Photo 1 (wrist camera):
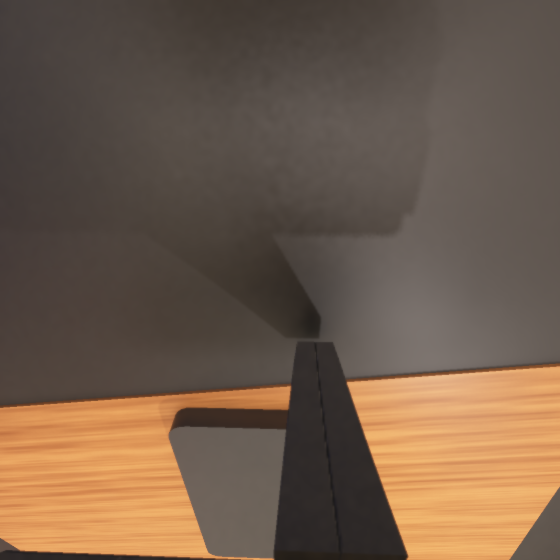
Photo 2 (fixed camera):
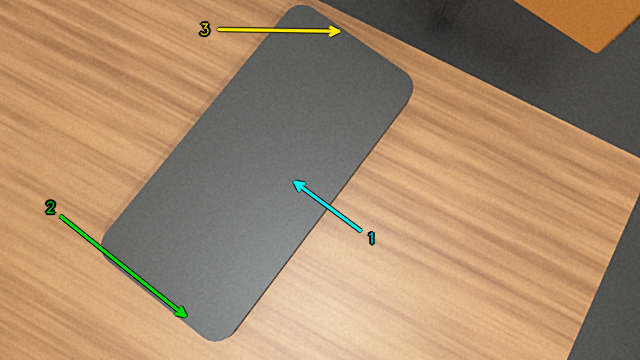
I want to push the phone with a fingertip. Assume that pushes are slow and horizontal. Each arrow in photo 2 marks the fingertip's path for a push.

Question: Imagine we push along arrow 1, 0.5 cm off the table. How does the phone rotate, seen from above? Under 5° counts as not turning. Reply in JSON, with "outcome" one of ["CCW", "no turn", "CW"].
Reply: {"outcome": "no turn"}
